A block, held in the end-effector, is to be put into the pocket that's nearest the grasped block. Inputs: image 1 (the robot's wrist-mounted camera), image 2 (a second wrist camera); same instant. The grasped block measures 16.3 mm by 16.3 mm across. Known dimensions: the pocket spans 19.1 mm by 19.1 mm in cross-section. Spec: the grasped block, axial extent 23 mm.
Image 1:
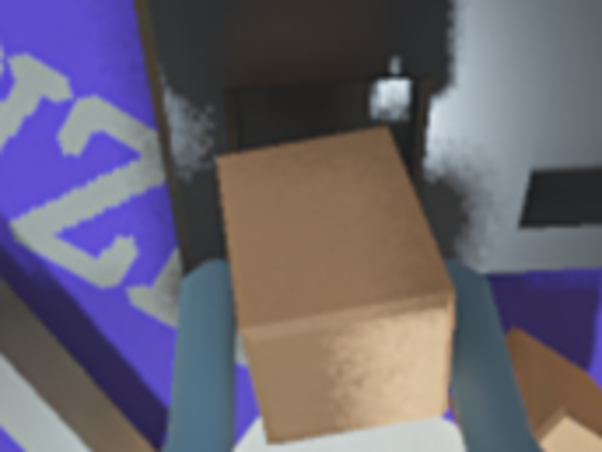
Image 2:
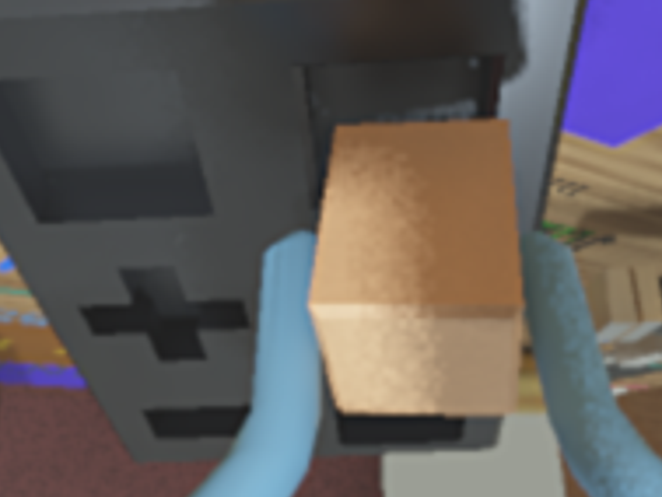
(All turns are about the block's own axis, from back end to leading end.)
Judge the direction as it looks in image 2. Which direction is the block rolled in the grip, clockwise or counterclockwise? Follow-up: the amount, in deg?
8.3° counterclockwise
